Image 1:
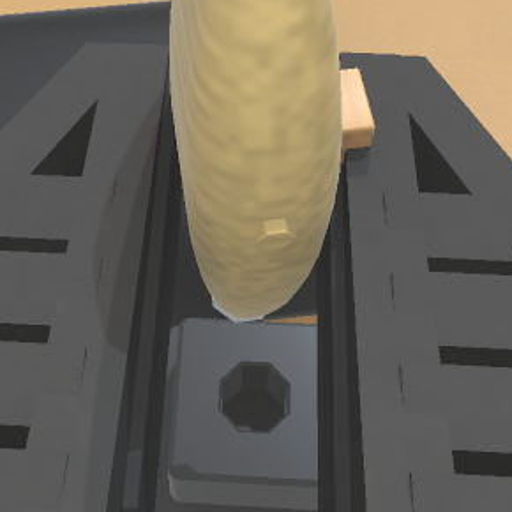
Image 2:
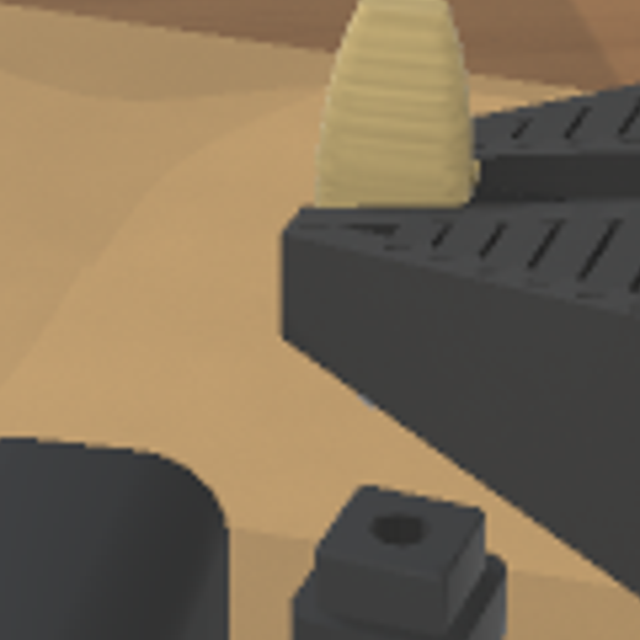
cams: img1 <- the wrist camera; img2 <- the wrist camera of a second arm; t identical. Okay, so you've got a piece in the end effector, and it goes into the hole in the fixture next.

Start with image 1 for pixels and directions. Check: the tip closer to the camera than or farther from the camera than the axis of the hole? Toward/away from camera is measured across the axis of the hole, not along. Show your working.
Image 1: tip at [243, 296], hole at [254, 396]
Image 2: tip at [380, 398], hole at [401, 528]
Let g be the gap along the axis, d the offset away from image 1's camera, and s the offset to the right in image 1
s ≈ -1.1 mm
In image 1 it looks 6.0 mm out along the axis: 0.34 g + 0.94 d + 0.02 s = 6.0
In image 2 it looks 10.7 mm out along the axis: 0.84 g + 0.18 d + 0.51 s = 10.7
Solving: g = 13.0 mm, d = 1.7 mm
=> farther

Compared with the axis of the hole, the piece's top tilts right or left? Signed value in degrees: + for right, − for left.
0

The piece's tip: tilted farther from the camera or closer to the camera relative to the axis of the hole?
farther

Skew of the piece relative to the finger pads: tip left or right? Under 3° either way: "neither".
neither
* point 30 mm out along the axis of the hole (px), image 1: [269, 182]
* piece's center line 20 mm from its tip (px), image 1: [250, 134]
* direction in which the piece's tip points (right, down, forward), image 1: [0.01, 0.61, 0.79]
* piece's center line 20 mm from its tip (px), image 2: [393, 185]
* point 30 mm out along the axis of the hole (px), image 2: [407, 215]
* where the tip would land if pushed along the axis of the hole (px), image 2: [378, 531]
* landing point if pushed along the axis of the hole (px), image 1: [240, 373]
